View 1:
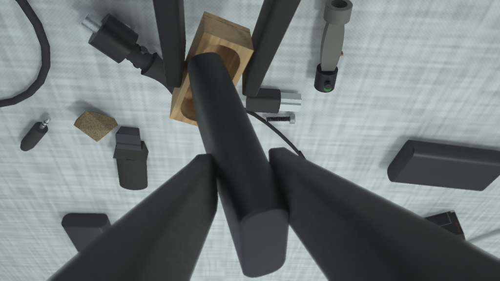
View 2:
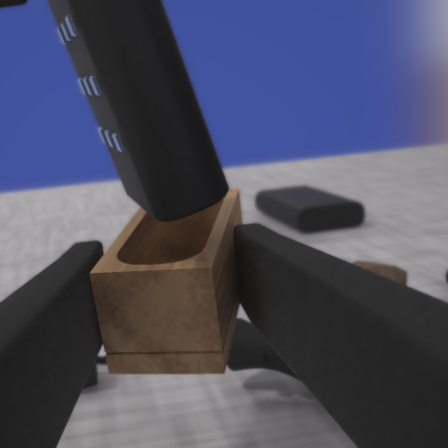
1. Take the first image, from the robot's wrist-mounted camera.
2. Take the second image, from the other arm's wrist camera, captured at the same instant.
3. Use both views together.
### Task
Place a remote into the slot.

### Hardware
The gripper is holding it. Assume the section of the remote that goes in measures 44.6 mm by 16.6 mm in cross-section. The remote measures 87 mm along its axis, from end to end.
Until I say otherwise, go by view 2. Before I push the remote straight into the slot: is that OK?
Not yet. Swing the remote's back end 13° right and 2° toward the camera, pivoting on its tip. Twist it 27° clockwise, as seen from its back end. Shift the remote 2.4 mm away from the camera. Then slide it straight in.

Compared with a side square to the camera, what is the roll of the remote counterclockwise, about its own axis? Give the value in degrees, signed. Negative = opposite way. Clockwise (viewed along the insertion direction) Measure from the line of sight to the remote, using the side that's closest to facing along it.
10

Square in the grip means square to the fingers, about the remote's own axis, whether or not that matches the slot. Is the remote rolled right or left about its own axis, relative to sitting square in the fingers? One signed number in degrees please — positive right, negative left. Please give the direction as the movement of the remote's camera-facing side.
-1
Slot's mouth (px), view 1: [209, 86]
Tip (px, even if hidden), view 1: [208, 91]
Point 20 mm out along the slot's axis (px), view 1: [209, 110]
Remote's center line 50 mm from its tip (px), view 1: [236, 167]
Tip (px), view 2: [173, 194]
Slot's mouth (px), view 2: [174, 224]
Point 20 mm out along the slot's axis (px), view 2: [162, 140]
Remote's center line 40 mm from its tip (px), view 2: [106, 20]
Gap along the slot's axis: 7.9 mm
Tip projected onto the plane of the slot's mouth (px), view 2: [178, 227]
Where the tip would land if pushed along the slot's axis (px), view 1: [208, 82]
